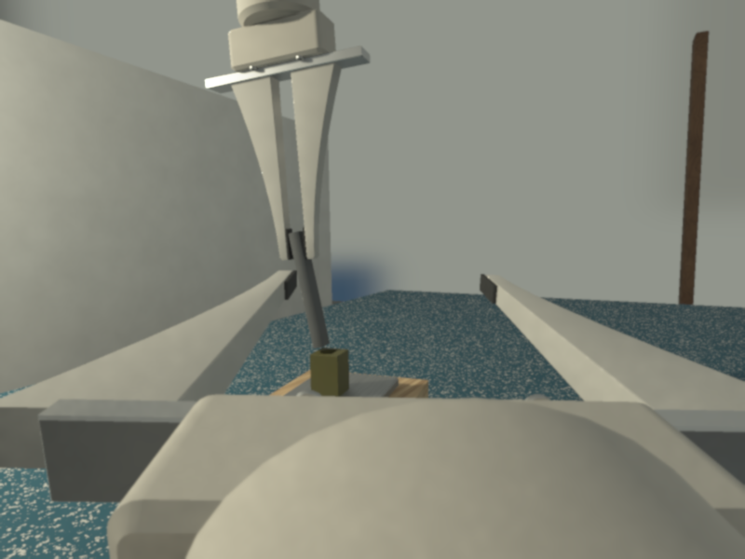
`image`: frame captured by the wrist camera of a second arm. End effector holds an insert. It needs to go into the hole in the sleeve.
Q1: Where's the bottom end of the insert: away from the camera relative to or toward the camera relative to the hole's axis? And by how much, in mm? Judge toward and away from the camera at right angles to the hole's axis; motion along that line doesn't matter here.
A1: Can't tell exactly from this view: somewhere between 2 mm away and 14 mm away. I'd look again from closer, or from another side.

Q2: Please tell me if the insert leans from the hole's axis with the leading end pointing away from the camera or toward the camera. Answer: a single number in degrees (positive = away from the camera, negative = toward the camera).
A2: -5

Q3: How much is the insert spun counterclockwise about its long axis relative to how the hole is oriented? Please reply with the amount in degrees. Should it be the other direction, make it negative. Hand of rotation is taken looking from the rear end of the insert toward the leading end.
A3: -1

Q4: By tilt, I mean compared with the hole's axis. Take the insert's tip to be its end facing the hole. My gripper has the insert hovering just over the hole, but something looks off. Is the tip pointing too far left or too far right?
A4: Too far right.

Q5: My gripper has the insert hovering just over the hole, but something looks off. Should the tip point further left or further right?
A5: Further left.

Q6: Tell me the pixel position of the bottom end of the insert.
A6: [322, 345]

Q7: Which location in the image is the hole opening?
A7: [329, 351]

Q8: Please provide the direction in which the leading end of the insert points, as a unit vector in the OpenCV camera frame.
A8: [0.21, 0.98, 0.03]

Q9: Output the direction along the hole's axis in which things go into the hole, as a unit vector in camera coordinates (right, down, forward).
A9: [0.01, 0.99, 0.10]

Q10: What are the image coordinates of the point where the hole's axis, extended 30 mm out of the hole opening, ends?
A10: [328, 307]

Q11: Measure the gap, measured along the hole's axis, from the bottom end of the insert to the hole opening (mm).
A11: 2 mm

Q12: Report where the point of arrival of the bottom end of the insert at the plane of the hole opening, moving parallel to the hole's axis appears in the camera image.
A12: [322, 349]
